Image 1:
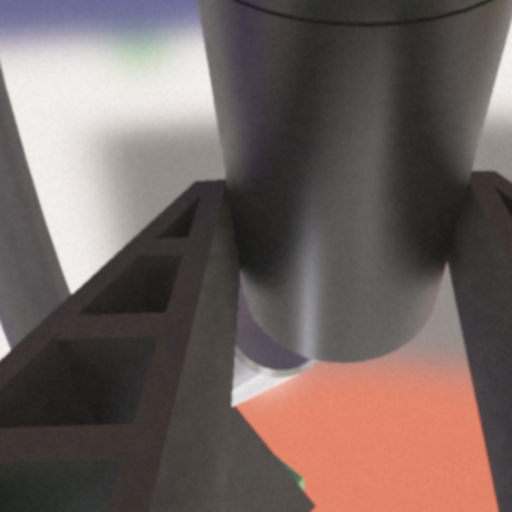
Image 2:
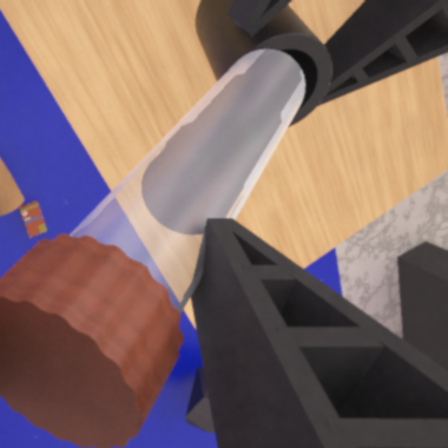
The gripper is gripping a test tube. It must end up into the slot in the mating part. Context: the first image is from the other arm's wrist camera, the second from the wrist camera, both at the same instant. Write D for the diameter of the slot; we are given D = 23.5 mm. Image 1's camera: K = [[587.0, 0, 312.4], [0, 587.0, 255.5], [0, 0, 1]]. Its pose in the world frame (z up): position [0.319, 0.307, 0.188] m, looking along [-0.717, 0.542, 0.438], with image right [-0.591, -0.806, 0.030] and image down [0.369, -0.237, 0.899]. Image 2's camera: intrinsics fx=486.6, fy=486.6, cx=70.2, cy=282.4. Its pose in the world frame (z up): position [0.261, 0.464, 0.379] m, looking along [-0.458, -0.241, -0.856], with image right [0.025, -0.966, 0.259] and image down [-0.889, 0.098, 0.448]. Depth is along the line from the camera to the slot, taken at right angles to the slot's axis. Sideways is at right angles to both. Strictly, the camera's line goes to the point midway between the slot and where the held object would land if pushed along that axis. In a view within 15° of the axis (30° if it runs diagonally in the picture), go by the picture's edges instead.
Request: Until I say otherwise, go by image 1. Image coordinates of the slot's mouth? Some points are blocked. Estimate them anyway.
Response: x=340, y=279
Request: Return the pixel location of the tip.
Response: x=278, y=317
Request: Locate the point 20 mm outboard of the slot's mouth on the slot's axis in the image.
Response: x=337, y=341
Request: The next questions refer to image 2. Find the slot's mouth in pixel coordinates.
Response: x=278, y=86
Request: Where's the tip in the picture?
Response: x=263, y=89
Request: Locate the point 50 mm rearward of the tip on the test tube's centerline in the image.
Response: x=208, y=162
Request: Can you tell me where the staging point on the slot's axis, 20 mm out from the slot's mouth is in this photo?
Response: x=297, y=116
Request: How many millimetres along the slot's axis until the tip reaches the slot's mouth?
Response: 14.4 mm
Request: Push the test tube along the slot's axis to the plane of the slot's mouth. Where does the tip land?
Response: x=252, y=69
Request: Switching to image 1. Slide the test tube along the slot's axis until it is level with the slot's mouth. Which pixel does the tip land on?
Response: x=274, y=269
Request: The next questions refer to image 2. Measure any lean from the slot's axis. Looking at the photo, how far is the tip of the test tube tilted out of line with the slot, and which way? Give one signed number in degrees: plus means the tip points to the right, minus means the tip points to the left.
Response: 19°
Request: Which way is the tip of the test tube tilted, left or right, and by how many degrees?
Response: Right, 19 degrees
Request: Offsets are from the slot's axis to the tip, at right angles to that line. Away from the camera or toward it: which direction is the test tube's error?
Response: Toward the camera.
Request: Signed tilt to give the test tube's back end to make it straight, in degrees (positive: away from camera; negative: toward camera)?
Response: +22°
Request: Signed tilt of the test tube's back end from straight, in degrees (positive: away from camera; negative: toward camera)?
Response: -22°
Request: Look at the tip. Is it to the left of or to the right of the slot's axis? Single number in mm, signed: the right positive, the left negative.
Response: -3.8
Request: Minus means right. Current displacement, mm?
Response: 3.8 mm
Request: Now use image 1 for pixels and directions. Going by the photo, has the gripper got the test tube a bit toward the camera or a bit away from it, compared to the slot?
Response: A bit away from the camera, 2.3 mm.
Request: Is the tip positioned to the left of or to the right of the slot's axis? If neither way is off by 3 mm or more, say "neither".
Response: left
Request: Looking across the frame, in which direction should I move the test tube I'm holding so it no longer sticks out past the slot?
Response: To the right.
